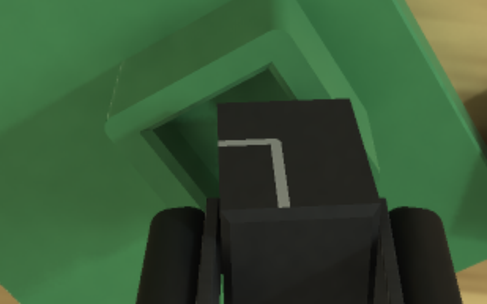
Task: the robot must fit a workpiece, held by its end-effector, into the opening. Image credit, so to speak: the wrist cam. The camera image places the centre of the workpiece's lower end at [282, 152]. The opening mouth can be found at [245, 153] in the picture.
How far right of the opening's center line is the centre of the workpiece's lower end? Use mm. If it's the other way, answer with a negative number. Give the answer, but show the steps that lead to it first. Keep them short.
Leading end at [282, 152], opening at [245, 153]
Gap along the axis ≈ 3.9 mm
Pushed straight in, it lands at [282, 135]
Its miss has a component of 36.9 px right
Scale that way ≈ 7.82 px/mm
Offset = 36.9 / 7.82 = 4.7 mm
Final answer: 4.7
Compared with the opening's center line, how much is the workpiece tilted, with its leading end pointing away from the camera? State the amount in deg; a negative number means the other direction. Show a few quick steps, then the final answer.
If it were straight, the workpiece would be seen about 34° from end-on
It's seen about 33° from end-on
Its back end leans 34 - 33 = 1° toward the camera, so its leading end points away from the camera
Final answer: 1
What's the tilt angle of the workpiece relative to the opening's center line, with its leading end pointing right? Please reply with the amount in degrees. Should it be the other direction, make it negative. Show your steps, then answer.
Leading end at [282, 152]
20 mm back along its center line: [298, 256]
If it were straight, that would be at [288, 261]
The difference has a component of 9.2 px right
At about 9.62 px/mm, that's 9.2 / 9.62 = 1.0 mm
Its back end leans asin(1.0 / 20) = 3° that way, so its leading end points left
Final answer: -3
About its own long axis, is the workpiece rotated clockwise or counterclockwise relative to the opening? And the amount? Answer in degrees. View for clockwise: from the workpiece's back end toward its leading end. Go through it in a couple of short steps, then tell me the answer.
Across its leading end, its midline runs from [226, 154] to [338, 150]
Matched to the opening, that would run from [235, 178] to [332, 126]
So it's rolled about 31° clockwise
Final answer: clockwise, 31 degrees
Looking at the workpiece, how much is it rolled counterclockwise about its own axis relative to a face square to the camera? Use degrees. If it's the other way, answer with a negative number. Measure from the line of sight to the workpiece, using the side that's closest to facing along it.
-7
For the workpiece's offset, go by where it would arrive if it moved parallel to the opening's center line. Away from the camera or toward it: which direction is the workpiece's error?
Toward the camera.
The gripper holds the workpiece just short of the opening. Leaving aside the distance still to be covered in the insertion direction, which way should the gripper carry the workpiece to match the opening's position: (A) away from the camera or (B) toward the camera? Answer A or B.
A
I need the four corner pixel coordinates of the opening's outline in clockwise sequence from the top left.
[151, 134], [268, 72], [336, 171], [224, 225]
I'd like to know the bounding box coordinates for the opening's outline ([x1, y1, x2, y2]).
[151, 72, 336, 225]
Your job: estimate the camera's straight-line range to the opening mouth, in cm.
11.3 cm
